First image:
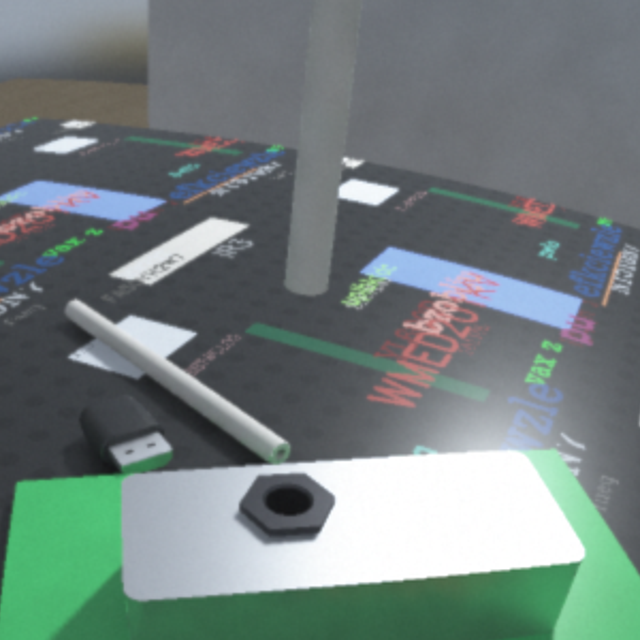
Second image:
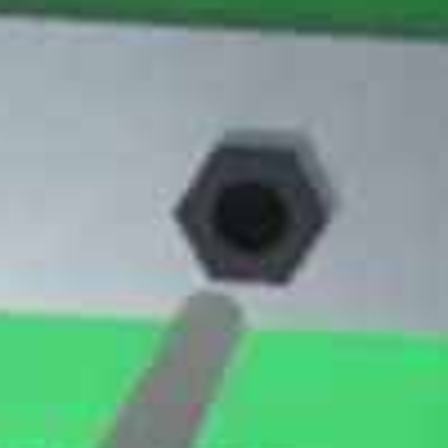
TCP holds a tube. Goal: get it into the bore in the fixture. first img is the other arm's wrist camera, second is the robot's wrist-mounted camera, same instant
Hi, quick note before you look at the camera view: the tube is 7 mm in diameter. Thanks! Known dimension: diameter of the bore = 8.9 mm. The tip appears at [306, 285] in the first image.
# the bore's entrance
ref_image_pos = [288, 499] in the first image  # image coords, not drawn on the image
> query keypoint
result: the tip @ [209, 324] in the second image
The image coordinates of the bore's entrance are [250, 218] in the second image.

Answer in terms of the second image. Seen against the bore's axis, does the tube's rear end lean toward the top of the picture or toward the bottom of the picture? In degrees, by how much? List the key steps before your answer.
Tip at [209, 324]
30 mm back along its center line: [162, 417]
If it were straight, that would be at [175, 424]
The difference has a component of 7.1 px toward the top of the picture
At about 11.36 px/mm, that's 7.1 / 11.36 = 0.6 mm
Its rear end leans asin(0.6 / 30) = 1° that way, so its tip points toward the bottom of the picture
Answer: 1° up
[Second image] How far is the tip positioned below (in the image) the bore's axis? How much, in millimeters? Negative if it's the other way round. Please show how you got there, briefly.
Tip at [209, 324], bore at [250, 218]
Gap along the axis ≈ 44.6 mm
Pushed straight in, it lands at [244, 222]
Its miss has a component of 3.6 px toward the bottom of the picture
Scale that way ≈ 8.07 px/mm
Offset = 3.6 / 8.07 = 0.4 mm
Answer: 0.4
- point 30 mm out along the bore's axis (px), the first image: [297, 364]
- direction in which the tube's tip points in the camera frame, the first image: [-0.08, 0.76, 0.64]
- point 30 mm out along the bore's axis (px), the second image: [230, 281]
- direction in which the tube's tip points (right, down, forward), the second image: [0.03, -0.30, 0.95]
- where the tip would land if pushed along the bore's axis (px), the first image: [291, 497]
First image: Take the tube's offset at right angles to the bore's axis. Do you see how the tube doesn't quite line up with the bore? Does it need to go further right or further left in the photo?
It needs to go further left.
